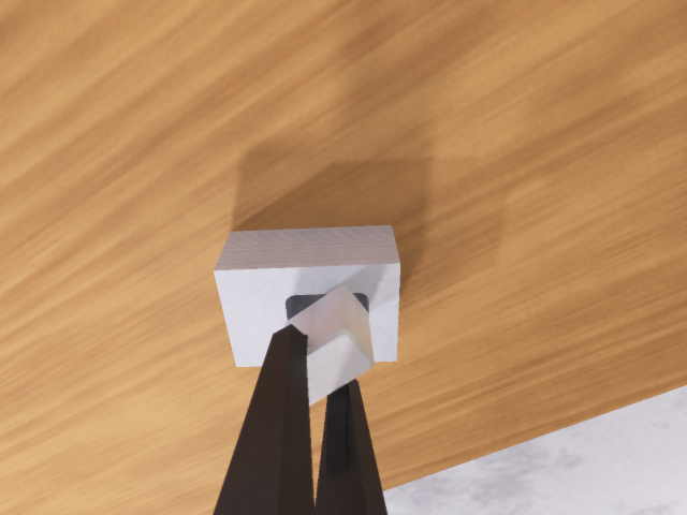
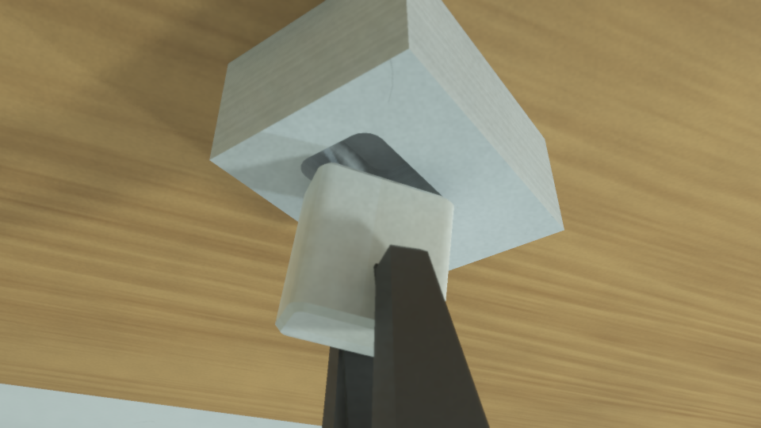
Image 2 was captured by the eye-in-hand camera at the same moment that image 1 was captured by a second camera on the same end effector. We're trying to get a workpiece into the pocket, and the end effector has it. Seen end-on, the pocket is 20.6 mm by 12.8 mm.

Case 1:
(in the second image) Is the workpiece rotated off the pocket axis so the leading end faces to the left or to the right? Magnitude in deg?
8° right
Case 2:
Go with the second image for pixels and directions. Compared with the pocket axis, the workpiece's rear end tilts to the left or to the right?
Left
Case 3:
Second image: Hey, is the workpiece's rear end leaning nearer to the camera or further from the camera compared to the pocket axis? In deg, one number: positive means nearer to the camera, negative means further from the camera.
-6
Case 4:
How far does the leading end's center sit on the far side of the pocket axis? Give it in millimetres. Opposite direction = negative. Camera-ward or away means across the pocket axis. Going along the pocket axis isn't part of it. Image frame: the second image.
0.2
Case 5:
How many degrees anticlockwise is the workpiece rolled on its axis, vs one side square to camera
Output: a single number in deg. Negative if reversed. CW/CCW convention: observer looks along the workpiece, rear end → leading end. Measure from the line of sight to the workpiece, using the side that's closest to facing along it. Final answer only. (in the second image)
-15
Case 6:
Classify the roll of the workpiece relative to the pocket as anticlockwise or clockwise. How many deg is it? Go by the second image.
34° anticlockwise
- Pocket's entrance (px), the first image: (328, 314)
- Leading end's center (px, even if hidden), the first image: (326, 319)
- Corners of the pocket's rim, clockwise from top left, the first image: (283, 295), (369, 292), (369, 332), (289, 335)
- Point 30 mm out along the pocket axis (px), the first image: (325, 415)
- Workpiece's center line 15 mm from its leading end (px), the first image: (324, 355)
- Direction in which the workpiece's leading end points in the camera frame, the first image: [-0.01, -0.38, 0.92]
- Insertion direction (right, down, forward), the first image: [-0.01, -0.53, 0.85]
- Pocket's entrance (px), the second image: (376, 186)
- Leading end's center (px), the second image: (378, 197)
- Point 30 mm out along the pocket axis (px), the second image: (377, 396)
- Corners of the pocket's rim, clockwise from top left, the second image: (292, 165), (369, 126), (453, 206), (381, 235)
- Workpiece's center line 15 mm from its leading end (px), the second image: (362, 296)
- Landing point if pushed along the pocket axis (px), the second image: (378, 187)
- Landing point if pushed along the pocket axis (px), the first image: (326, 315)
